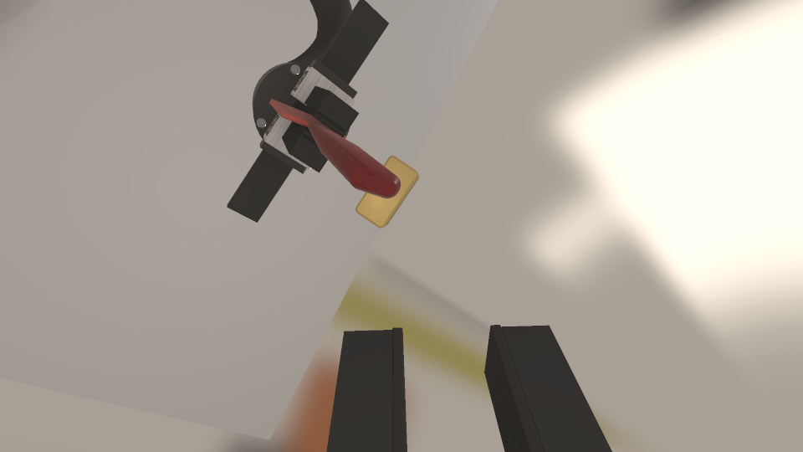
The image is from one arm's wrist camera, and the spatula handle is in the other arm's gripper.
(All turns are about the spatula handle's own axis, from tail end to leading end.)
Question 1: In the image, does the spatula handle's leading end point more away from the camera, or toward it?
toward

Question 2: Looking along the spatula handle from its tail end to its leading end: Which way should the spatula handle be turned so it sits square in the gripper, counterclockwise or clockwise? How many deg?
13° counterclockwise

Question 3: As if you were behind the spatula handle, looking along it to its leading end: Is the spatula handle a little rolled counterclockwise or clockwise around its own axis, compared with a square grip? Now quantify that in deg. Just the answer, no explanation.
13° clockwise

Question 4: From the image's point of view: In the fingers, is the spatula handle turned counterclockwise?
yes
